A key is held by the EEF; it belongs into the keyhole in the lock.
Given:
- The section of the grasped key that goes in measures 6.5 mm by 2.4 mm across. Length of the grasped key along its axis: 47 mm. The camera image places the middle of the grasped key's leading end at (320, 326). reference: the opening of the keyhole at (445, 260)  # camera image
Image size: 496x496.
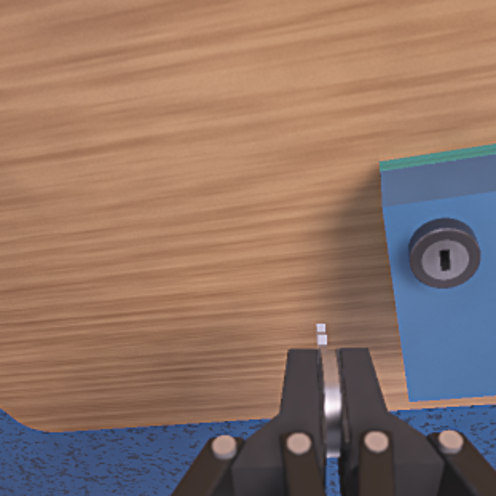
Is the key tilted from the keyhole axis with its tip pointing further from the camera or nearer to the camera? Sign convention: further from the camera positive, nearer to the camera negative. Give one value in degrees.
3
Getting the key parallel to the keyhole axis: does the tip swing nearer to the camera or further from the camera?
Nearer
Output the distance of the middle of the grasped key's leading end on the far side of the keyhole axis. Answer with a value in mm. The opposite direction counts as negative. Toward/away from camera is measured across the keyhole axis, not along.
21.4
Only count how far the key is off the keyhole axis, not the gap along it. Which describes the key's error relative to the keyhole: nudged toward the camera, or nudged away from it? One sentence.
It's nudged away from the camera.
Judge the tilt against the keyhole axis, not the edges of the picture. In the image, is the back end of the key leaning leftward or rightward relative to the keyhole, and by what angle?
Rightward, 8°
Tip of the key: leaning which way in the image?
Left
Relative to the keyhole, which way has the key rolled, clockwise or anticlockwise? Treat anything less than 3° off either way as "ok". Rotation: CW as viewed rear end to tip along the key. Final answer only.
Clockwise
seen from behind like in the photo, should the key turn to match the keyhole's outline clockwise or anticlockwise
anticlockwise
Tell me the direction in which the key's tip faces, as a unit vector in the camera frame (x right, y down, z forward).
[-0.04, -0.49, 0.87]
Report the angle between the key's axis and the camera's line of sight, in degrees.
34°
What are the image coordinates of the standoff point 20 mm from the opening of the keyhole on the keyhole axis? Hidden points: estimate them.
(454, 301)
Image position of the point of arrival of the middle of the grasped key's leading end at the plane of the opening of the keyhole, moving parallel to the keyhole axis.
(320, 325)
